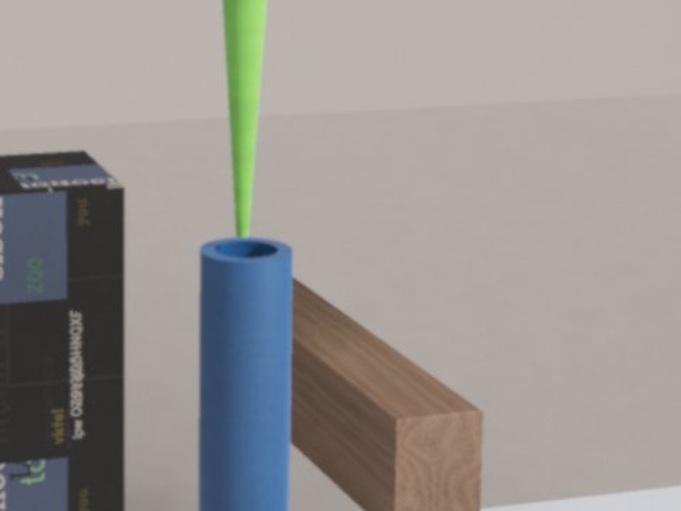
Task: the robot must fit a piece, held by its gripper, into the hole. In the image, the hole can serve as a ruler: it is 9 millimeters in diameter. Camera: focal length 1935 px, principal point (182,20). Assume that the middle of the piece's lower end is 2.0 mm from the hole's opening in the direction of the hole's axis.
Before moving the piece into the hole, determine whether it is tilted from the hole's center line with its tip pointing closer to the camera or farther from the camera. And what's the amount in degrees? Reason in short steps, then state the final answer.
If it were straight, the piece would be seen about 75° from end-on
It's seen about 75° from end-on
Its top leans 75 - 75 = 0°
Answer: 0°

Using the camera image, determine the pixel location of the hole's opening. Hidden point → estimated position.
(246,249)

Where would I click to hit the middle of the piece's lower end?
(242,235)

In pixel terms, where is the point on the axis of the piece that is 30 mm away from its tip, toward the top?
(243,24)

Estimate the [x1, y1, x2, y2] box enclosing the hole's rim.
[214, 241, 278, 258]

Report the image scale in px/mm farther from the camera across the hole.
1.9

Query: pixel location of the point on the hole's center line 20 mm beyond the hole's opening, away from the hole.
(247,109)

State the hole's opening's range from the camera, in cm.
27.3 cm

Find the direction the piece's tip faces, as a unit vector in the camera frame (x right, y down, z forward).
[0.00, 0.99, 0.15]

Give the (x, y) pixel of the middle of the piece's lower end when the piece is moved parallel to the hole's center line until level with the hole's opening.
(241,249)

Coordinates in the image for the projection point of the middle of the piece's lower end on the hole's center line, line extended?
(246,235)

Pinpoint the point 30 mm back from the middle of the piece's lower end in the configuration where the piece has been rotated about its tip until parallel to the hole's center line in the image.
(243,24)
